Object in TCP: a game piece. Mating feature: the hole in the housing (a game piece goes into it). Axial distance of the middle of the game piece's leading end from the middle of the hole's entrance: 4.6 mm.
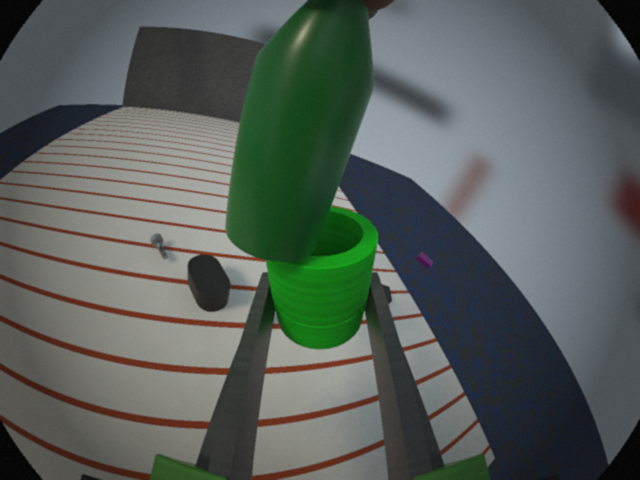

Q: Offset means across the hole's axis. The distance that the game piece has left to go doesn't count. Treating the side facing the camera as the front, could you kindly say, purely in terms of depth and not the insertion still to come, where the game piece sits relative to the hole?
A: In front of it
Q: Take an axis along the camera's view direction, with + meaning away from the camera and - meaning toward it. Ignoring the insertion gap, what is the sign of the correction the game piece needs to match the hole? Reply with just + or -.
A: +
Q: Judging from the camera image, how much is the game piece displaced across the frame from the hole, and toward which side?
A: 13.4 mm toward the left
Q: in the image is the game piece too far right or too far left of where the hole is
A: too far left
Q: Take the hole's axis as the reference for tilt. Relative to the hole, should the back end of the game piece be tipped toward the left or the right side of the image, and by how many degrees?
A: Toward the left side, 17 degrees
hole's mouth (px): (320, 229)
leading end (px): (272, 231)
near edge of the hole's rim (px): (325, 256)
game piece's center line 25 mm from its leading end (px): (295, 136)
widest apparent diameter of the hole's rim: 87 px
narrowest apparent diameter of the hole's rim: 46 px
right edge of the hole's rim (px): (361, 227)
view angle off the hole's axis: 59°
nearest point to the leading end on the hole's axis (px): (320, 216)
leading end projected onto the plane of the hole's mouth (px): (273, 245)
